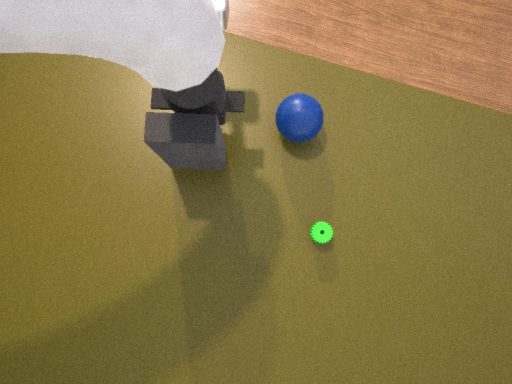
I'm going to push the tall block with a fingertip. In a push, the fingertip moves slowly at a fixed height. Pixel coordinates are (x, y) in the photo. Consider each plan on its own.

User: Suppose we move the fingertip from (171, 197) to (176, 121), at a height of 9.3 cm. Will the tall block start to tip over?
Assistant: Yes

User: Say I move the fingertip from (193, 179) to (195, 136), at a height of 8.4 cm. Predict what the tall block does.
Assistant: It starts to tip over.
